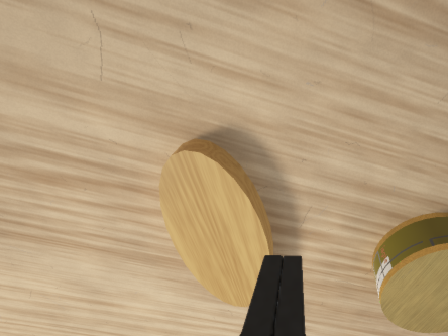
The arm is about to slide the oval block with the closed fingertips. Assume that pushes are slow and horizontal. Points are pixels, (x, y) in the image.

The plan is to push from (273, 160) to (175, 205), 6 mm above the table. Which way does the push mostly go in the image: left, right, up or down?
left

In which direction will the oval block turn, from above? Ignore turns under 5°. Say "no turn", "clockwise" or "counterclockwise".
counterclockwise
